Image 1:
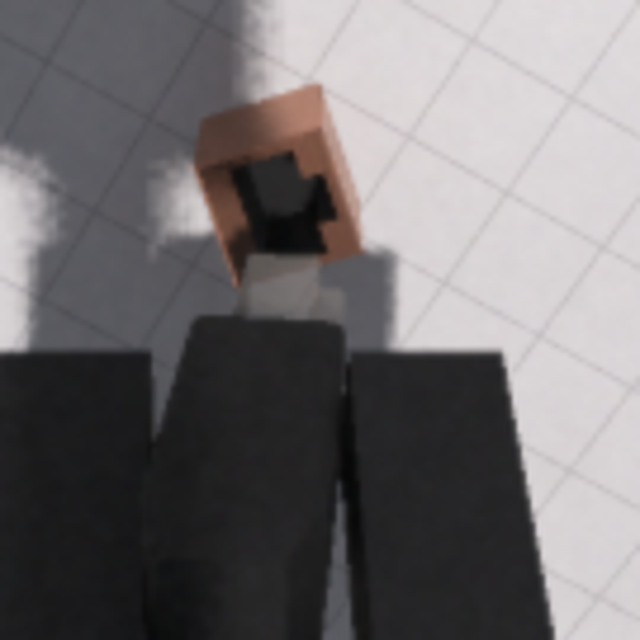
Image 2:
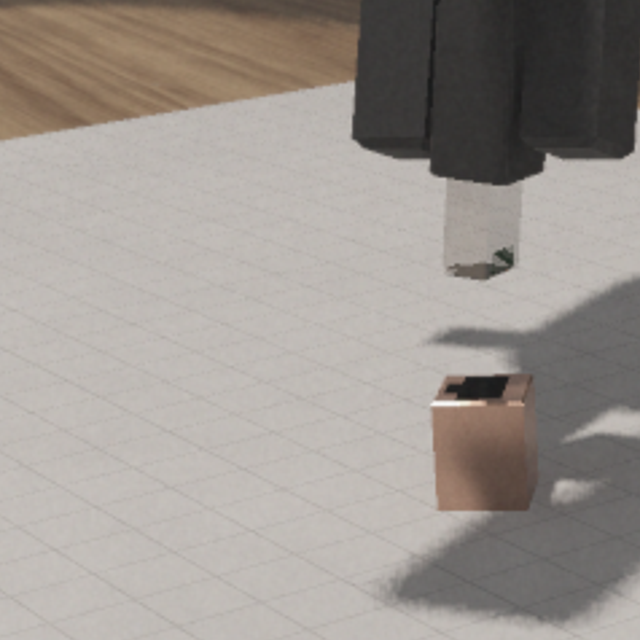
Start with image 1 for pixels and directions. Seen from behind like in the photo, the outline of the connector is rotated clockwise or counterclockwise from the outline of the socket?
clockwise

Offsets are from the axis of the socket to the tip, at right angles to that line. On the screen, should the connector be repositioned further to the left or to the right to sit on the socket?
It should be repositioned further to the left.

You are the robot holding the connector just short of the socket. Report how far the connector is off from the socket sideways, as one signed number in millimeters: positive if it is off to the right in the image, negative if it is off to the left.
+0.9 mm

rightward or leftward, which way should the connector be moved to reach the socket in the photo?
leftward

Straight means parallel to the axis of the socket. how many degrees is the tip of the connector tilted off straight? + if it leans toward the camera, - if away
+4°

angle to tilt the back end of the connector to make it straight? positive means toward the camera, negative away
+4°

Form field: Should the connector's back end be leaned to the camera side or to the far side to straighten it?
The back end should be leaned 4° to the camera side.

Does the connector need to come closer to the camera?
Yes.

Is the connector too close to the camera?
No.

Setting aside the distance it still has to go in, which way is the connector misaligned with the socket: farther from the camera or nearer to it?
Farther

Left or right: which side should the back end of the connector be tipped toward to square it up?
Right
